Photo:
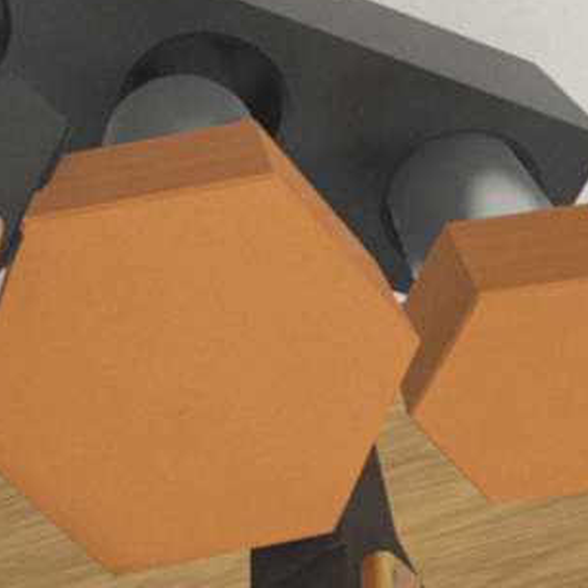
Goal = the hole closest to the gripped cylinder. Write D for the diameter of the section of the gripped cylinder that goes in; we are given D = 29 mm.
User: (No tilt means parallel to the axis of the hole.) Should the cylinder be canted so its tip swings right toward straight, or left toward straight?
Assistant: Right
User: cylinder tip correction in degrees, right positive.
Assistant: 3
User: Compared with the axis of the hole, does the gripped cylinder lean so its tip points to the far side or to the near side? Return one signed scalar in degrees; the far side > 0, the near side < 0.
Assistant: +9
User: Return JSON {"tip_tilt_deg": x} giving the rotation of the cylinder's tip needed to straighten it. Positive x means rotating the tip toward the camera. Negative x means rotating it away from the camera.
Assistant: {"tip_tilt_deg": 9}
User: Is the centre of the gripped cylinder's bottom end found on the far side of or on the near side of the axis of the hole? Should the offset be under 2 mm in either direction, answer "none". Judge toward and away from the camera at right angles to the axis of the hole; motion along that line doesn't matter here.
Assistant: Far side
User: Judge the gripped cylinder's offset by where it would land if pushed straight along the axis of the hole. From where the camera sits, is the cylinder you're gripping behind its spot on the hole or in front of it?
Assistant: Behind
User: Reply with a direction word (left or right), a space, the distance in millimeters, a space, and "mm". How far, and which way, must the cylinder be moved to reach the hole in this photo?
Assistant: right 4 mm
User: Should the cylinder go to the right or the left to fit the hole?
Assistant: It should go to the right.
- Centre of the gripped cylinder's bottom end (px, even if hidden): (181, 148)
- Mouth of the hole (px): (205, 115)
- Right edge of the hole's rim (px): (281, 122)
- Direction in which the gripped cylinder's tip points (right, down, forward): [-0.09, -0.25, 0.96]
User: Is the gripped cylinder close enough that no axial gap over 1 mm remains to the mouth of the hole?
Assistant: No
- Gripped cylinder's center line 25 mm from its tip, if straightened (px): (173, 212)
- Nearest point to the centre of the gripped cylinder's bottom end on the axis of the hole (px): (204, 132)
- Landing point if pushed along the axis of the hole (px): (184, 130)
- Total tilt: 9°
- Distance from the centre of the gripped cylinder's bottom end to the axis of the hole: 5 mm
